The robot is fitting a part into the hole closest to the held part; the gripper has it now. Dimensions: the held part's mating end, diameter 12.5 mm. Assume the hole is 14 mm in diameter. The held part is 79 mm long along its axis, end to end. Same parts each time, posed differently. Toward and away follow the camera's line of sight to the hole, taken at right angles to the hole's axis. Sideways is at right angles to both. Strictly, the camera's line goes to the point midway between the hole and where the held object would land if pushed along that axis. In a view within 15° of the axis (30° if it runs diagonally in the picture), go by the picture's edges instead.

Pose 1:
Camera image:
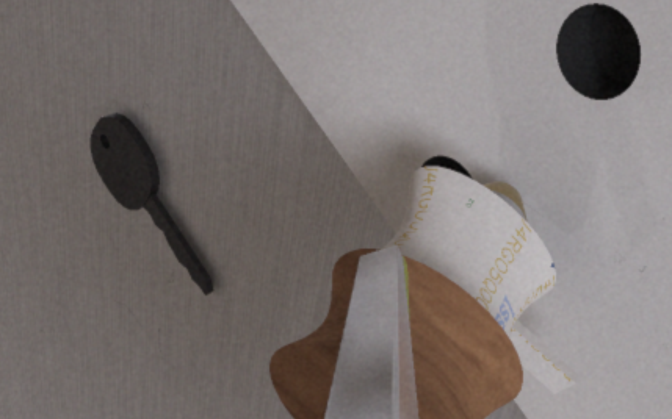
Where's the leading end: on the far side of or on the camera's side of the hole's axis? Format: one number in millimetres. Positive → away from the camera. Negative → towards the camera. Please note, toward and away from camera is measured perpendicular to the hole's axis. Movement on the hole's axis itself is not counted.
-13.1
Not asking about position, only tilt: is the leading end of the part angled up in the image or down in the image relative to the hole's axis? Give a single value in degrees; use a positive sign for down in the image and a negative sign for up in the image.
-20
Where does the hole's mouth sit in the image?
(447, 193)

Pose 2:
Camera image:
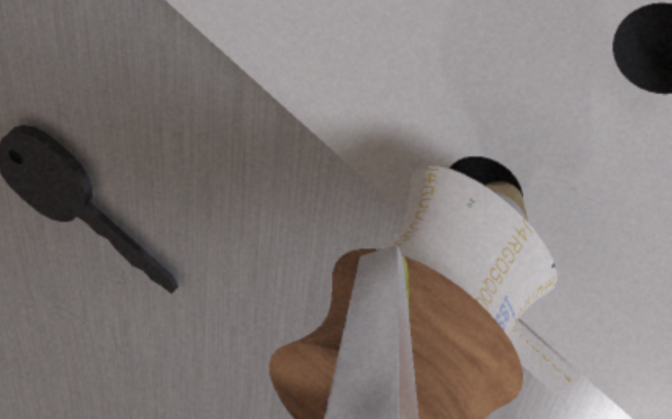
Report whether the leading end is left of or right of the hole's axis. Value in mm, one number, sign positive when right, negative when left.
3.5
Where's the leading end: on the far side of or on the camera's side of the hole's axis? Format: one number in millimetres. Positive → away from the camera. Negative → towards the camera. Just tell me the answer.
-2.8
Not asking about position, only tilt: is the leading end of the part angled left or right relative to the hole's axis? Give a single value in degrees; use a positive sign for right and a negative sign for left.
0
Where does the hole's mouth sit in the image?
(483, 190)

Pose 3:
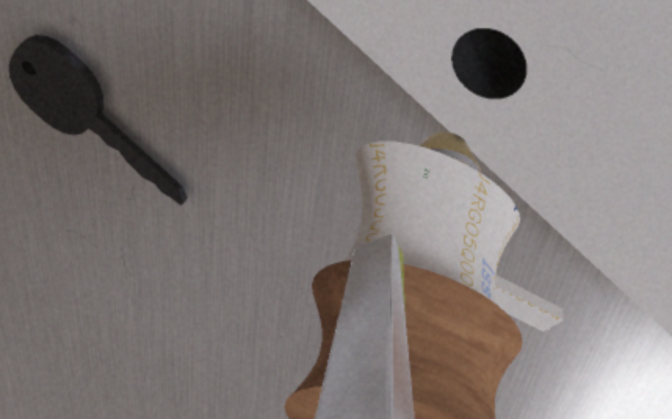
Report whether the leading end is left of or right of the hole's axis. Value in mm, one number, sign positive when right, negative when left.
1.7
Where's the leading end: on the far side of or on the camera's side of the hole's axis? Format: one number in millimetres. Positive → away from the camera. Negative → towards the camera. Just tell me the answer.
-0.7
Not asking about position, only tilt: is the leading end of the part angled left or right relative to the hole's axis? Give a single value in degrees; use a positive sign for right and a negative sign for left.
-18
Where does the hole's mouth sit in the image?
(488, 64)

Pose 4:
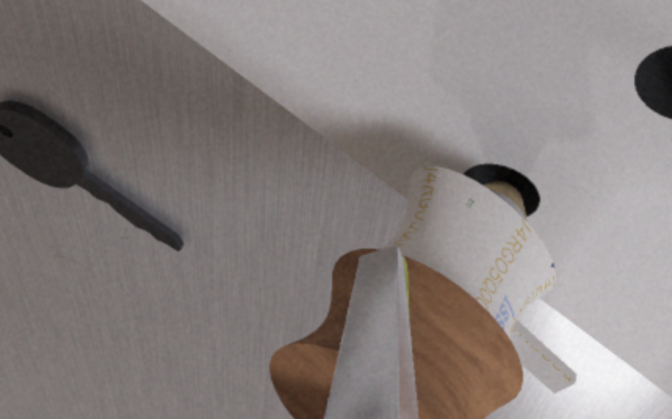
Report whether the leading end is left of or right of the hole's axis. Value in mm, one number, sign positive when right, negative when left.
0.7
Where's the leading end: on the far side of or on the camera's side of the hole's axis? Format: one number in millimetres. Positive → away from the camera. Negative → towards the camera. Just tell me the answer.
-2.6
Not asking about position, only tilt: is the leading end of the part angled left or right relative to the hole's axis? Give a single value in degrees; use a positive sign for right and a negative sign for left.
5
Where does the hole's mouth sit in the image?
(499, 192)

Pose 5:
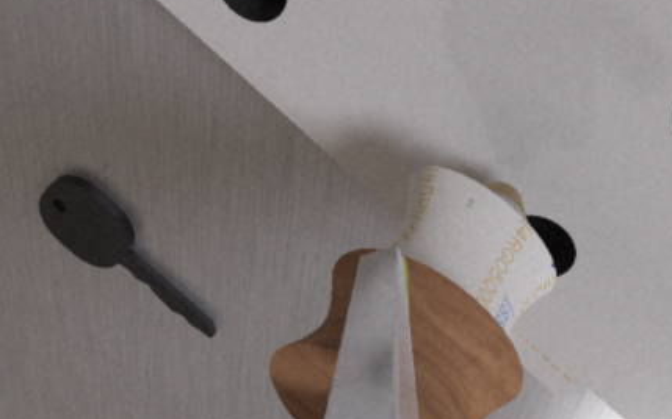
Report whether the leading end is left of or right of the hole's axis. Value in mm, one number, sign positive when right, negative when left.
-9.2
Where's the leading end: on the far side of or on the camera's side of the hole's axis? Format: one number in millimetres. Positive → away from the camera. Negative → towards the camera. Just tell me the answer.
-10.2
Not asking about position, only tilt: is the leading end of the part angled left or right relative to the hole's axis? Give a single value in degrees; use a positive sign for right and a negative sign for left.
0
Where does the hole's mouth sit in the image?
(536, 247)

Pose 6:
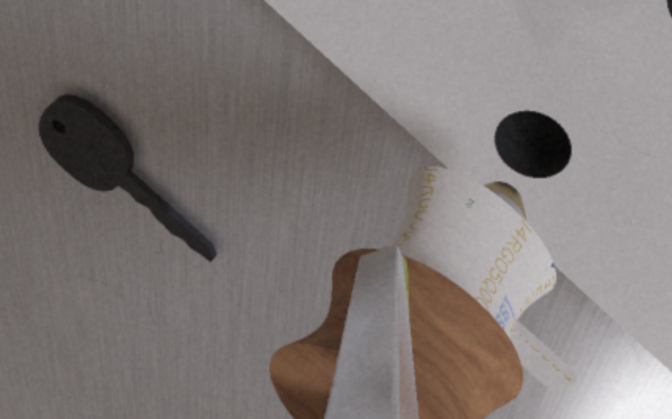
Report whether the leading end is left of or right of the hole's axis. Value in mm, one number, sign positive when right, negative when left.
0.0
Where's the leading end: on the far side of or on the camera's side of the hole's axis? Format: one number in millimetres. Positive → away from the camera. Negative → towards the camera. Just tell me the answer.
0.0
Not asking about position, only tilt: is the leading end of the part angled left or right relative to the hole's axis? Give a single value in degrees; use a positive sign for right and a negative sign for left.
0
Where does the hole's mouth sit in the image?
(532, 145)

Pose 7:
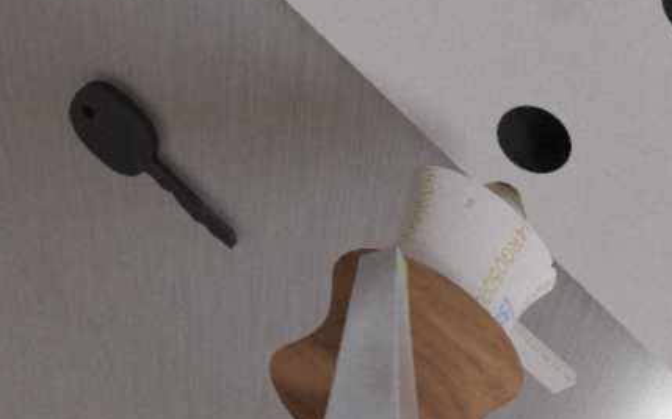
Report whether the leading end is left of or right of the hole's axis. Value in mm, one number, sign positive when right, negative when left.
1.3
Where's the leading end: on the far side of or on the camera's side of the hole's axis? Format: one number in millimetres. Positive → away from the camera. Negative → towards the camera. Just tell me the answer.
-1.2
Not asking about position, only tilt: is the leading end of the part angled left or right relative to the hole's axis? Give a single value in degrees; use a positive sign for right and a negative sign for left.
-3
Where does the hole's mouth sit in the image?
(533, 140)

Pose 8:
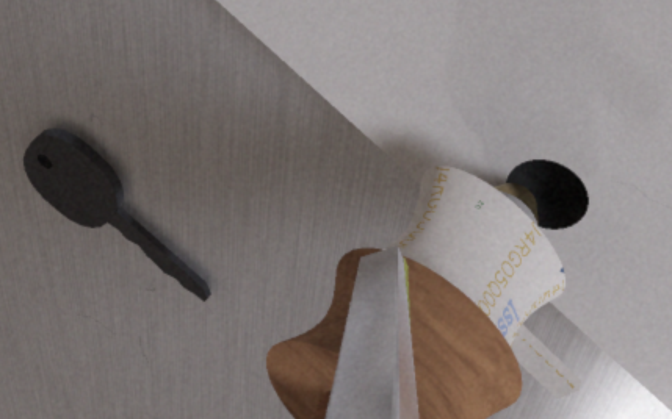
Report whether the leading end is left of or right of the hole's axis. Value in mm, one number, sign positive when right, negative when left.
-4.0
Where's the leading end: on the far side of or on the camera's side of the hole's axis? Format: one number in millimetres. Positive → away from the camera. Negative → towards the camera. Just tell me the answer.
2.8
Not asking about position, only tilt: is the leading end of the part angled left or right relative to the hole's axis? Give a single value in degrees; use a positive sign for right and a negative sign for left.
3
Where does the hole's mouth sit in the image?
(546, 195)
